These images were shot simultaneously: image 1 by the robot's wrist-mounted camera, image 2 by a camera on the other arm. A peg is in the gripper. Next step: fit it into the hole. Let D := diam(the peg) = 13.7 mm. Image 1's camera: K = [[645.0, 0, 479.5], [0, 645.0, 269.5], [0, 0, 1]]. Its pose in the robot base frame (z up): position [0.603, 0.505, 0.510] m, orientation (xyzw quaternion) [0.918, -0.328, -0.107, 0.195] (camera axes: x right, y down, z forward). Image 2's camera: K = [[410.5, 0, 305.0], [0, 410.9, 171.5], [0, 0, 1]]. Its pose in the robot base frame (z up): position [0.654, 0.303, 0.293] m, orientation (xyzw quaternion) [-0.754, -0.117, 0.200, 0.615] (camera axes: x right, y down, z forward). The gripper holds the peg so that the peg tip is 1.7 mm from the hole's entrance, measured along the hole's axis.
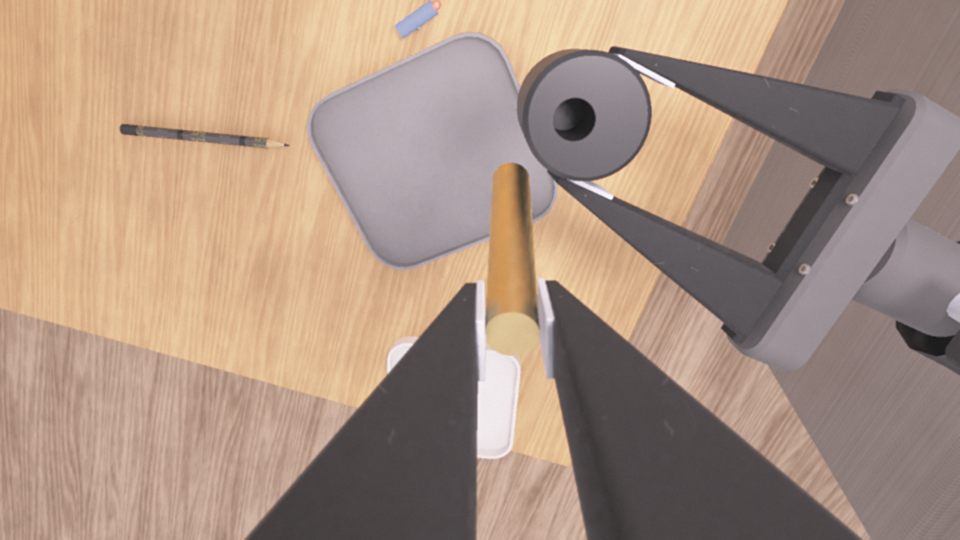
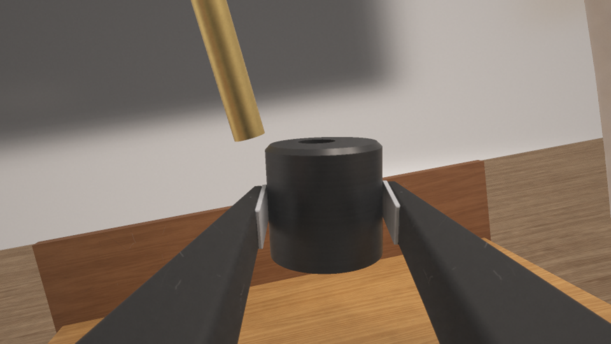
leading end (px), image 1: (511,179)
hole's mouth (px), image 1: (574,119)
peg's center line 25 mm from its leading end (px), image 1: (511,211)
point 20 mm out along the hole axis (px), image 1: (582,126)
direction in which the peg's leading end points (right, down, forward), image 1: [0.04, -0.54, 0.84]
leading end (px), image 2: (249,137)
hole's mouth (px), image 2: (316,141)
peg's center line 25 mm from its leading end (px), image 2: (232,80)
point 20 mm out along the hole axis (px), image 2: (315,91)
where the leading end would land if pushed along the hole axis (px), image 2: (250,140)
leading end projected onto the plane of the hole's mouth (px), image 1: (510,178)
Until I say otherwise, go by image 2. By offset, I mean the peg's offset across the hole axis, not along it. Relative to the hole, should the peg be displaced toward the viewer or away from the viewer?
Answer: Toward the viewer
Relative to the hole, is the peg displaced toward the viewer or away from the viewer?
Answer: Away from the viewer
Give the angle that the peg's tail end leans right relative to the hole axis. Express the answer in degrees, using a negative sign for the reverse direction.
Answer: -13
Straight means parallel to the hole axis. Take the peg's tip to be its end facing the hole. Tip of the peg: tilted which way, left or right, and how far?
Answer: 13° to the right
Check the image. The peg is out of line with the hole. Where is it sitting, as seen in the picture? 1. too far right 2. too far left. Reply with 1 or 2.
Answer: 2
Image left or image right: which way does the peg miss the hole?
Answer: Image left
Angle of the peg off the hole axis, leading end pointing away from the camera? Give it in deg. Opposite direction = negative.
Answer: 3
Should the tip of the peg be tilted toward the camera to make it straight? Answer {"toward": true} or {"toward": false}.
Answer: {"toward": true}
